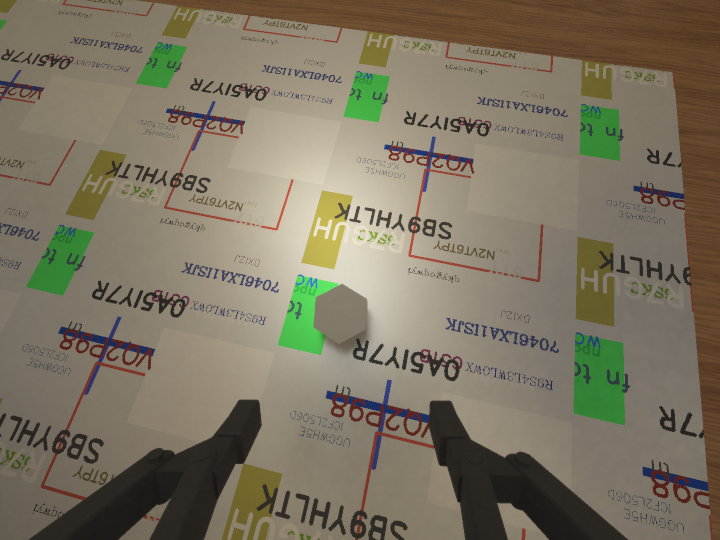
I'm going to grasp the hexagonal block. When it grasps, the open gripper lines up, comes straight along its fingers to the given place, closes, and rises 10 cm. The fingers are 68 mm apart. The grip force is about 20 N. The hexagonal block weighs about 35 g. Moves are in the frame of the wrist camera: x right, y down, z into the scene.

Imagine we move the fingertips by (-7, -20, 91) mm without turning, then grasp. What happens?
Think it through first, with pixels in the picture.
Open fingertips: (292, 324) and (389, 324)
Their height above the table: 31 mm
Way in: clear.
The fingers overlap it by 6 mm from their tips.
Width at the pads: 36 mm
Once gripped, the pads press on it head-on.
Weight: about 35 g
Center of mass: (342, 316)
The pads can hold that.
Answer: It's held firmly, and lifts cleanly.

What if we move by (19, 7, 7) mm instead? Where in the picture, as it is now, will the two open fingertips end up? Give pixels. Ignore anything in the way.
(309, 421) and (469, 422)

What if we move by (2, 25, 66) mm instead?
(298, 404) and (408, 404)

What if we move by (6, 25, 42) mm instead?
(297, 423) and (423, 424)
